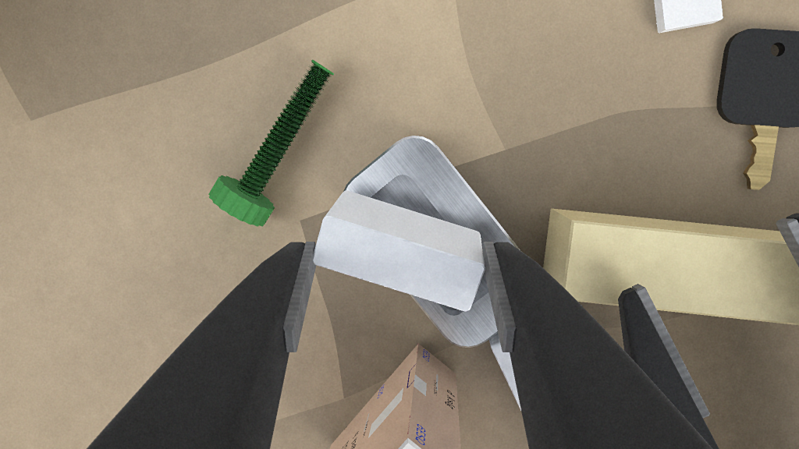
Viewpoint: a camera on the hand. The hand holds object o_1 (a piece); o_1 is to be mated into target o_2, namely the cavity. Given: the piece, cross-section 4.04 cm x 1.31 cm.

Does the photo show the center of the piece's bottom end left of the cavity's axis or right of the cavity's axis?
Left
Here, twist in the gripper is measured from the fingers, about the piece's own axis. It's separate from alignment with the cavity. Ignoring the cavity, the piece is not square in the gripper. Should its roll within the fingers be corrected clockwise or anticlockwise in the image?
Anticlockwise
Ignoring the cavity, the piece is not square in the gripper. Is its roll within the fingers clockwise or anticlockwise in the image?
Clockwise
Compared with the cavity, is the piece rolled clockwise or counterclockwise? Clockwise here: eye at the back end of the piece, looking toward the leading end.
Counterclockwise
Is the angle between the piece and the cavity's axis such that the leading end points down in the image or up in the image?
Up
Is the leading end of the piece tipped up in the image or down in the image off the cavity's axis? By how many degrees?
9° up
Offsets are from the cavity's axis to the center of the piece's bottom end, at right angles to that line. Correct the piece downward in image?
Yes
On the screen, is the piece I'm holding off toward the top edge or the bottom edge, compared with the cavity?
top
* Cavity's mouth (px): [428, 246]
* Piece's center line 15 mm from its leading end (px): [401, 249]
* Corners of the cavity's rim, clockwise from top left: [359, 206], [404, 169], [497, 285], [451, 320]
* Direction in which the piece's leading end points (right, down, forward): [0.09, -0.29, 0.95]
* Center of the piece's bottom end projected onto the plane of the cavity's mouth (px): [408, 226]
